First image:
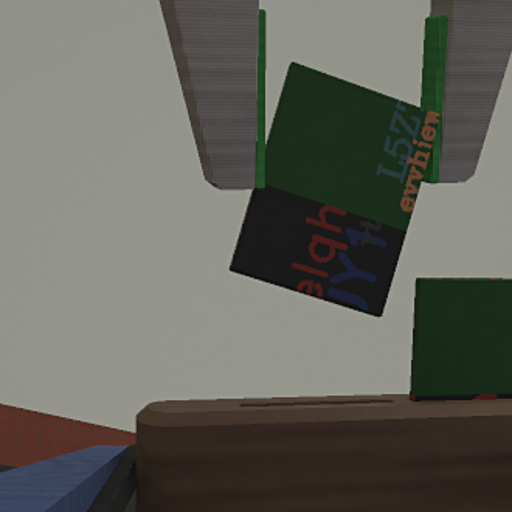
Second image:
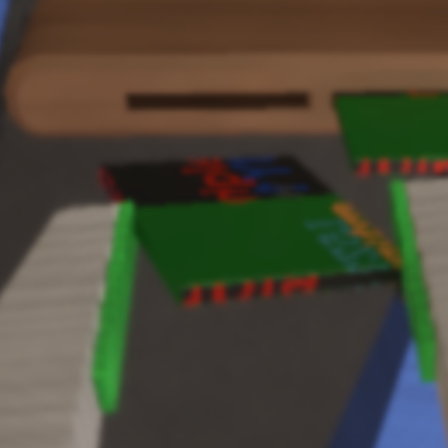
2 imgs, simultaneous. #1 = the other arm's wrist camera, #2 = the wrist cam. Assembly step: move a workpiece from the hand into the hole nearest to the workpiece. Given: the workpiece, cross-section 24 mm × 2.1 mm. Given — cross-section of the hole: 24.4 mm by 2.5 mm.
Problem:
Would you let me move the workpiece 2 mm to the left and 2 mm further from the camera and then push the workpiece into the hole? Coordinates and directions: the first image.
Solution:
No. That move goes the wrong way. Swing the workpiece's rear end 15° to the left and 11° nearer to the camera, pivoting on its leading end. Roll it 6° anticlockwise, as seen from its rear end. Move the workpiece 2 mm to the right and 2 mm further from the camera. Then push it straight in.
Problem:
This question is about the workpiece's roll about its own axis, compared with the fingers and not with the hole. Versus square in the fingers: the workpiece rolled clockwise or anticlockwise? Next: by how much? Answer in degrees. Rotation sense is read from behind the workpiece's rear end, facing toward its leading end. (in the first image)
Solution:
clockwise, 11°
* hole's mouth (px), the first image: (318, 402)
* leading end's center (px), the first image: (305, 294)
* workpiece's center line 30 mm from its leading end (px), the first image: (362, 102)
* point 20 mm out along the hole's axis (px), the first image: (322, 272)
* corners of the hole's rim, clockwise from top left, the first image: (238, 403), (389, 398), (395, 401), (242, 406)
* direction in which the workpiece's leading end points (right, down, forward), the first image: [-0.28, 0.96, -0.01]
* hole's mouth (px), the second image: (219, 102)
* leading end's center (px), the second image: (199, 167)
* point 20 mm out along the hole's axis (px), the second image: (223, 173)
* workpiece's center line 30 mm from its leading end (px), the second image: (294, 275)
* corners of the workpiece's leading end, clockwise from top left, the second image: (100, 163), (292, 154), (290, 170), (99, 180)
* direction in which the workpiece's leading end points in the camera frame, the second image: [-0.43, -0.29, 0.85]
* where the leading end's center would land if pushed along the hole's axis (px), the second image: (198, 108)
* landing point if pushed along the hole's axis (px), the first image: (302, 404)
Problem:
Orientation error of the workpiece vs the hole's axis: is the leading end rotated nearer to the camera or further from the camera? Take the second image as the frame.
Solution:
further
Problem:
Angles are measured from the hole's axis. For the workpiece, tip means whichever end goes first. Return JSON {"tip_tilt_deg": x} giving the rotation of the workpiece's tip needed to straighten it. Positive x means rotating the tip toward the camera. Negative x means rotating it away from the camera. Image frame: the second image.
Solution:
{"tip_tilt_deg": 6}
